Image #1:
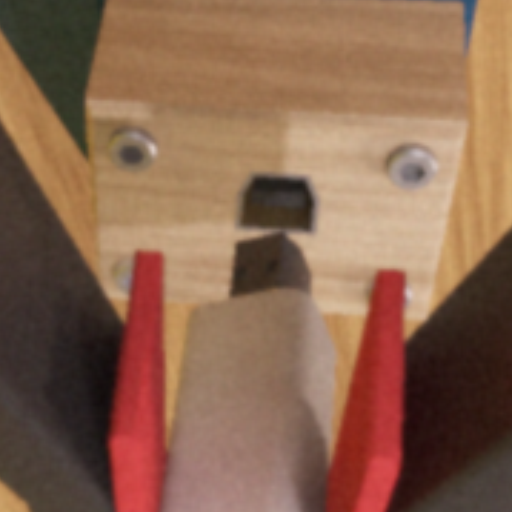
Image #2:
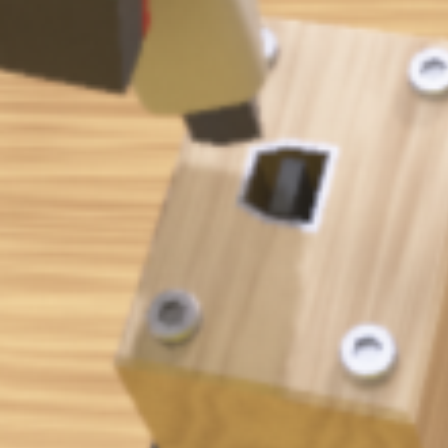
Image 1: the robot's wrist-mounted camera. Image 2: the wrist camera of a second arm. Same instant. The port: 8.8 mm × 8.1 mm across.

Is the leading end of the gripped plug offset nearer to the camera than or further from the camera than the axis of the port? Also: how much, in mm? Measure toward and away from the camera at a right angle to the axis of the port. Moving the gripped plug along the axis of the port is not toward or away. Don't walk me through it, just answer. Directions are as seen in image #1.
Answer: 3.7 mm nearer

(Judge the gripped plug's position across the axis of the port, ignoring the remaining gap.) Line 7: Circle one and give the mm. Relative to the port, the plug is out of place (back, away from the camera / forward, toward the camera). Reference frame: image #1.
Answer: Forward, toward the camera, 3.7 mm

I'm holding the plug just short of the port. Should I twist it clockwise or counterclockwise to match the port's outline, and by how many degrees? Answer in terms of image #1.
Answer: Clockwise, 21.2 degrees.

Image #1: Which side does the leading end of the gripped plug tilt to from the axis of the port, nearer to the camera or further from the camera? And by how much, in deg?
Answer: 0.2° further

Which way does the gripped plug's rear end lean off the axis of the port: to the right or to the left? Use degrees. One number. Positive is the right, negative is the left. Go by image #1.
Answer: -0.6
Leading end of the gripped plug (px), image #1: (269, 258)
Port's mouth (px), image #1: (277, 203)
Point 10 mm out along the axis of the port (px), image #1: (273, 260)
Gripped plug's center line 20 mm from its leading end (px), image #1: (256, 390)
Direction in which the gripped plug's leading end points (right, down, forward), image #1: [0.12, -0.80, 0.58]
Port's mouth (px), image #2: (285, 182)
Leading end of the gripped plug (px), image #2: (225, 113)
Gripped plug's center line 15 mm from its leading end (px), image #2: (192, 33)
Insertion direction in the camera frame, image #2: [0.26, 0.66, 0.70]
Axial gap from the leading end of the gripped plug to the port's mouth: 13.6 mm
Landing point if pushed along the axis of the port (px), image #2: (251, 180)
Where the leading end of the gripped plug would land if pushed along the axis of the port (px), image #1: (276, 179)
